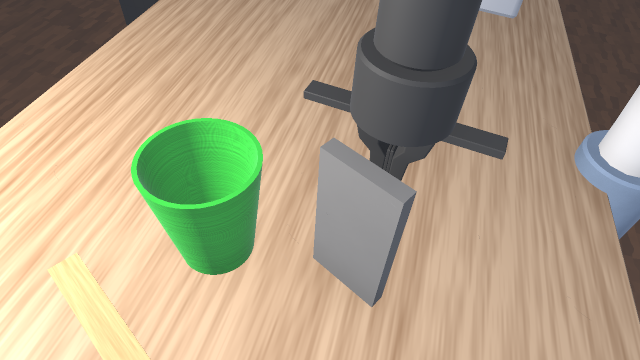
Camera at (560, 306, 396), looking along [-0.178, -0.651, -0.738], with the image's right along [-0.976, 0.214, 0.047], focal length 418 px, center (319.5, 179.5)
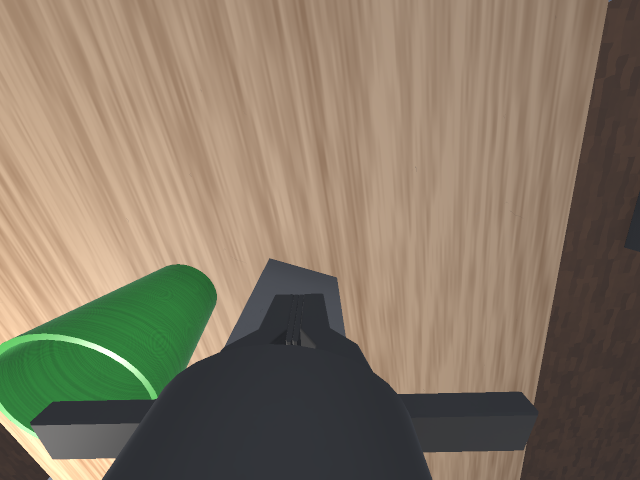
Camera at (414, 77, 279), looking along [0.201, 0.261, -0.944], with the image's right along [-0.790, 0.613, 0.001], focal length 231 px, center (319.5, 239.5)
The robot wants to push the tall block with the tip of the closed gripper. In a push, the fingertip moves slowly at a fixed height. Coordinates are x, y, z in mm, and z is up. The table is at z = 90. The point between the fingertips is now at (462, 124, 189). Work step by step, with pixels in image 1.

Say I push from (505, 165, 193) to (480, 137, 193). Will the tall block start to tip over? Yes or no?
Center of mass: (354, 231)
Path: (342, 224) to (368, 185)
The push is 103 mm up, and the edge of the base is 7 mm past the center of mass.
Tipping takes table friction over about 0.1, and most tables have more.
Answer: Yes
